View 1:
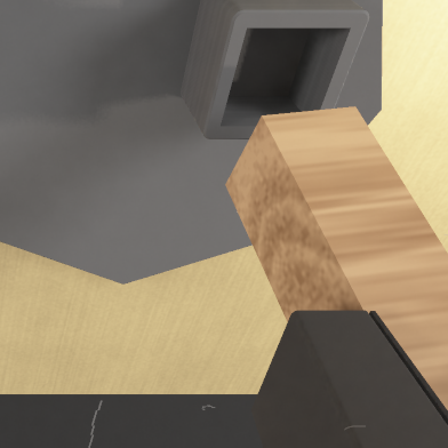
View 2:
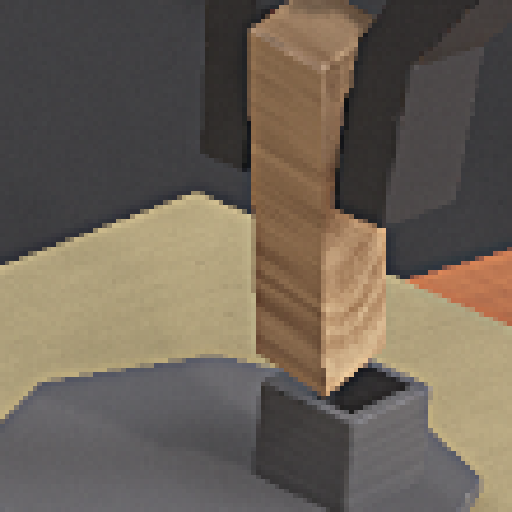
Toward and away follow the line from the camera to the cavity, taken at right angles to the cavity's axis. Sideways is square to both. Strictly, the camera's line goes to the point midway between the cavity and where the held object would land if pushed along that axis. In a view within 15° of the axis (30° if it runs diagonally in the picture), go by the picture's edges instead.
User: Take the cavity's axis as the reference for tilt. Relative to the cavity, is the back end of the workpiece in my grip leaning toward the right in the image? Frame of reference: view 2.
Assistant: No
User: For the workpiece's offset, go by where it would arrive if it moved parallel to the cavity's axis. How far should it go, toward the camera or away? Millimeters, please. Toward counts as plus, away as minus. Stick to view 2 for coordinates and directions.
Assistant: -5.4 mm
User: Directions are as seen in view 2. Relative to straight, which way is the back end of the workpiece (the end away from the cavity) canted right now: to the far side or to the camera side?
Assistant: Camera side
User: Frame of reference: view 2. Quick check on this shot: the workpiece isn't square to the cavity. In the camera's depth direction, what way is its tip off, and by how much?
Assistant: Away from the camera, 20°
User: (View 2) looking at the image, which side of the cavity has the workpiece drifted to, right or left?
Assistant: left
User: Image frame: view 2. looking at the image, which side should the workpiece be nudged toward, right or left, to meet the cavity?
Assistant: right
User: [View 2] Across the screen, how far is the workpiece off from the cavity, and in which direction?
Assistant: 4.3 mm to the left
